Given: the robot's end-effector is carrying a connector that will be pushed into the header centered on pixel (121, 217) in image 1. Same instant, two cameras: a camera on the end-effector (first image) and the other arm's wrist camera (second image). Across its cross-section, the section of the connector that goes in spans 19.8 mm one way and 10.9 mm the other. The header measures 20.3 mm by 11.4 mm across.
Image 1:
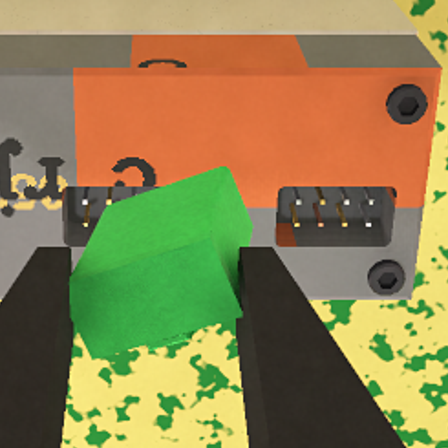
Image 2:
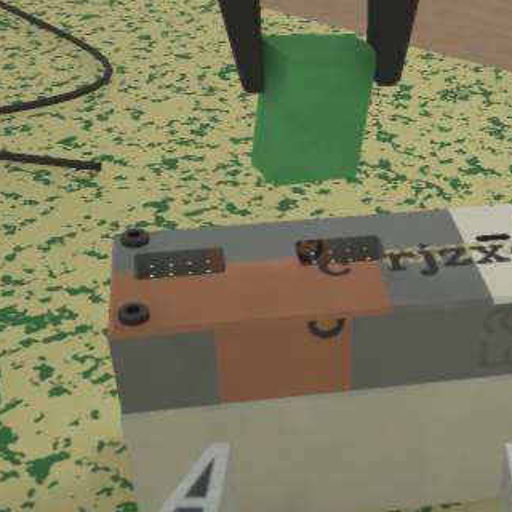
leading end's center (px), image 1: (178, 217)
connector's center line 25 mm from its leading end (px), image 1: (149, 299)
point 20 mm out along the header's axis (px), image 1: (117, 269)
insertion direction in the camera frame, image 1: [0.00, -0.49, 0.87]
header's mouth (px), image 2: (340, 250)
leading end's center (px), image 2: (303, 170)
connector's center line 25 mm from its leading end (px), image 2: (321, 48)
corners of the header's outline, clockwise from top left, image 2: (293, 241), (378, 234), (387, 259), (299, 266)
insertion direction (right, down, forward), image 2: [-0.01, 0.78, 0.62]
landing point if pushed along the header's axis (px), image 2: (307, 280)
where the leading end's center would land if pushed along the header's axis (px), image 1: (175, 152)
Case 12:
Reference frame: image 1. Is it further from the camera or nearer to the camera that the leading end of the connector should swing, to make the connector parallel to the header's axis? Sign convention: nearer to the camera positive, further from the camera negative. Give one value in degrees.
0
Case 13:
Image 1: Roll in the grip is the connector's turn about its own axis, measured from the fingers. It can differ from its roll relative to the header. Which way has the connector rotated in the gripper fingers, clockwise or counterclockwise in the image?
Counterclockwise
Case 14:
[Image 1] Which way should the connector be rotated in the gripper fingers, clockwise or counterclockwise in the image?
Clockwise
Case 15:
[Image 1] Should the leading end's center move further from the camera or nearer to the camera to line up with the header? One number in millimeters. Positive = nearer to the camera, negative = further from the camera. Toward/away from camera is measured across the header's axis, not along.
-11.9
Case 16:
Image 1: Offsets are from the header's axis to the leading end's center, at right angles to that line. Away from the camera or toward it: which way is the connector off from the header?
toward
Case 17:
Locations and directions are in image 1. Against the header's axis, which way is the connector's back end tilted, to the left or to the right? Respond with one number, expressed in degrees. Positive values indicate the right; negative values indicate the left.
-10
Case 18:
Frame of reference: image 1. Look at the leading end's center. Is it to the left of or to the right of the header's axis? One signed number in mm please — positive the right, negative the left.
9.1
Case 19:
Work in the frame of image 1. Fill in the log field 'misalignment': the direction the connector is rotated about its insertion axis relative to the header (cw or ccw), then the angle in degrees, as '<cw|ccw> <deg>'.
ccw 23
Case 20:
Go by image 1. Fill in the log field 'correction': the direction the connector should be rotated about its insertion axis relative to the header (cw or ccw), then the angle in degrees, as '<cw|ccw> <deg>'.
cw 23
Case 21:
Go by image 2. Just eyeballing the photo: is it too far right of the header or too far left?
It's too far left.
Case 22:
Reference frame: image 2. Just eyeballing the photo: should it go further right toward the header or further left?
It should go further right.
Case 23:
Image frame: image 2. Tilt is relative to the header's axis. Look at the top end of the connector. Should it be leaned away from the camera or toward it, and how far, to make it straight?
Toward the camera, 2 degrees
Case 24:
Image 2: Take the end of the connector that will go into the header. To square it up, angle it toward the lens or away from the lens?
Away from the lens
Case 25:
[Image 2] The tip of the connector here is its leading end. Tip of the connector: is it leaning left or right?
Left.
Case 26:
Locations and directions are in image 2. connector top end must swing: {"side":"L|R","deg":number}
{"side":"L","deg":9}
